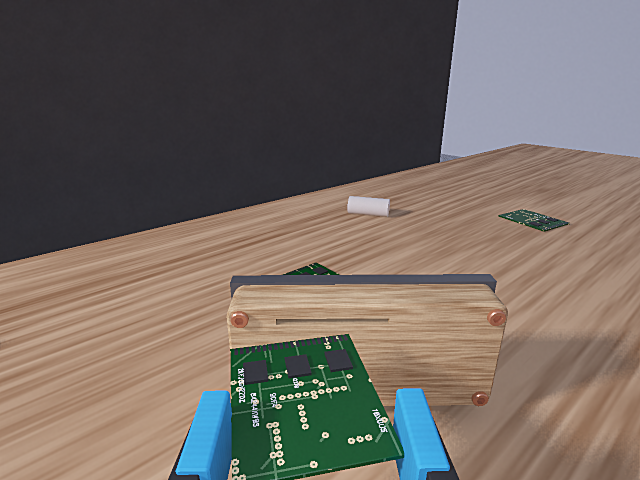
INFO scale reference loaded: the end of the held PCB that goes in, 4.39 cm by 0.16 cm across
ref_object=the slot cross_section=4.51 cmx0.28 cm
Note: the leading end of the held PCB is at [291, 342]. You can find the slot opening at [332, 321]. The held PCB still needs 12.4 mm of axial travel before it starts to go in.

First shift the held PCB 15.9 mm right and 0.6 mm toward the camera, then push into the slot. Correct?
No. Swing the held PCB's tail end 11° left, pivoting on its leading end. Then make that move, and slide it straight in.

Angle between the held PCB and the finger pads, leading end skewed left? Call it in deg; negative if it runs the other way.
+11

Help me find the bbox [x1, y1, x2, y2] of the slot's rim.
[275, 318, 389, 325]

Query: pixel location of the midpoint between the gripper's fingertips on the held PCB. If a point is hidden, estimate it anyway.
[313, 417]

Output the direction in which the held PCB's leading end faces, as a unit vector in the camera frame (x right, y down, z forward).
[-0.21, -0.37, 0.90]

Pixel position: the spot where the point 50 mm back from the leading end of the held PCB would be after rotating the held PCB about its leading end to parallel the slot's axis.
[281, 465]

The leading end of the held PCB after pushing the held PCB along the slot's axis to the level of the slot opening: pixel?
[292, 323]

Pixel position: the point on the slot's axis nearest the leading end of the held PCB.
[334, 340]
